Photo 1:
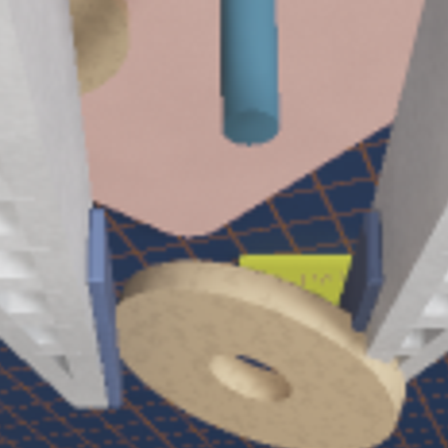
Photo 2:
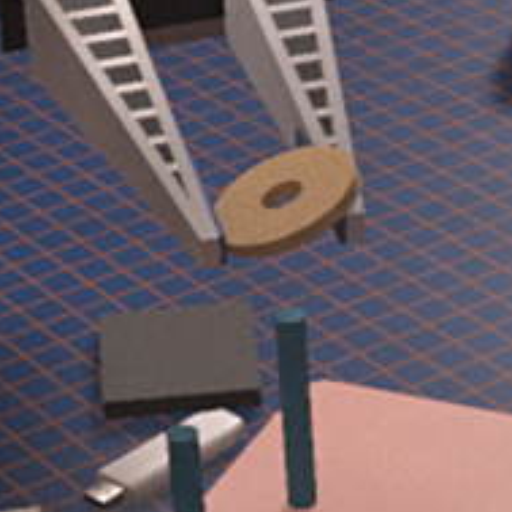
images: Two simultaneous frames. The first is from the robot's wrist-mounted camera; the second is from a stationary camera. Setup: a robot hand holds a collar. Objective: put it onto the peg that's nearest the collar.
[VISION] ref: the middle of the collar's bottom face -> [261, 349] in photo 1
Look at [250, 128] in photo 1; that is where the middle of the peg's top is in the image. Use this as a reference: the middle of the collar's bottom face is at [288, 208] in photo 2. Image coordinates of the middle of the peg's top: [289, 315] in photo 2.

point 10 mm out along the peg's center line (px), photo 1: [252, 199]
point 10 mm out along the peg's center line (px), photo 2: [287, 277]
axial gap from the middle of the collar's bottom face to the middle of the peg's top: 2.88 cm
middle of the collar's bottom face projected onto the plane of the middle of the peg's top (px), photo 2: [296, 319]
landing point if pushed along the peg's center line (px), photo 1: [257, 140]
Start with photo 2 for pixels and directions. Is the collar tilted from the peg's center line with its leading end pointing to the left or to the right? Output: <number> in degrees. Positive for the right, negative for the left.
20
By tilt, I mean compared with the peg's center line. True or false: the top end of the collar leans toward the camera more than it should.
True
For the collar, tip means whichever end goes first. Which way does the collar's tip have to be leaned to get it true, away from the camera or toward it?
Toward
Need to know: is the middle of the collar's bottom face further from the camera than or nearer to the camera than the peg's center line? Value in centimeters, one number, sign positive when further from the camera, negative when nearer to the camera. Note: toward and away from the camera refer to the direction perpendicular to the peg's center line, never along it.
-0.23
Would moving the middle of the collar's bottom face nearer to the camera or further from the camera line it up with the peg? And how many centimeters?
0.23 cm further
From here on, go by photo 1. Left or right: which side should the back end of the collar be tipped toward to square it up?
Right
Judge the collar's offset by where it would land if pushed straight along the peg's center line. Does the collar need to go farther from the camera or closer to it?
Closer to the camera, by 2.6 mm.
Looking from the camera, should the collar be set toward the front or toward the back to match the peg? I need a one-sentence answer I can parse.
It should be set toward the front.
